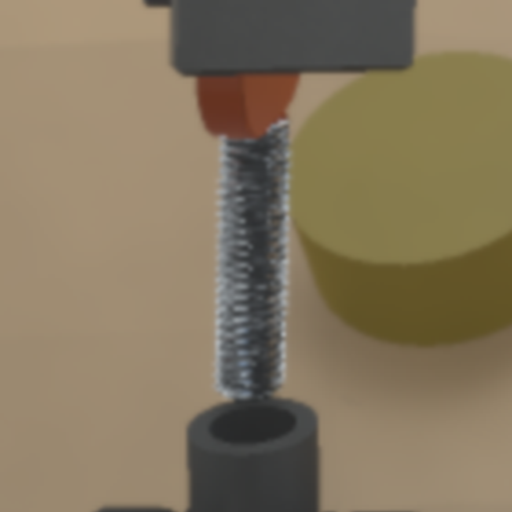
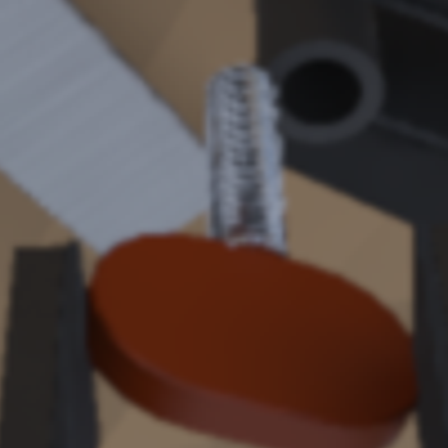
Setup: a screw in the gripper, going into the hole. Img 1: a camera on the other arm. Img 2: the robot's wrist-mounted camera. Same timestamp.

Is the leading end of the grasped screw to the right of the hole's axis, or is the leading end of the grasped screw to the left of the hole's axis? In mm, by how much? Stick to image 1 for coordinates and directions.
left, 0.2 mm

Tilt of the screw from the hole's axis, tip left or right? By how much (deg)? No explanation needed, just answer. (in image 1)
left, 2°

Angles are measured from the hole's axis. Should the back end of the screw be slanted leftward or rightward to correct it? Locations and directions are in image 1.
It should be slanted leftward.

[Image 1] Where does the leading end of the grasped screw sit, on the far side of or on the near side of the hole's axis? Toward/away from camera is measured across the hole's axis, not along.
far side
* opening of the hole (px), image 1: x=253, y=424
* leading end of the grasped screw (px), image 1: x=249, y=387
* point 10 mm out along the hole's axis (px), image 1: x=250, y=309
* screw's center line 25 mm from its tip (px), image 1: x=256, y=106
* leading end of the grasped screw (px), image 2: x=240, y=91
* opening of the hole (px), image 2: x=320, y=92
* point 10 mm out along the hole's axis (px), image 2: x=327, y=165
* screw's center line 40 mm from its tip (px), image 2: x=257, y=414
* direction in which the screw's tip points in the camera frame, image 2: [-0.06, -0.51, 0.86]
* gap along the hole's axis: 0.3 mm
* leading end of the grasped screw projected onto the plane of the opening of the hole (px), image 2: x=240, y=90
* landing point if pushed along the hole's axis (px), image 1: x=249, y=390

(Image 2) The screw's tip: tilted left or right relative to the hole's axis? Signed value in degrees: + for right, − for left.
-1
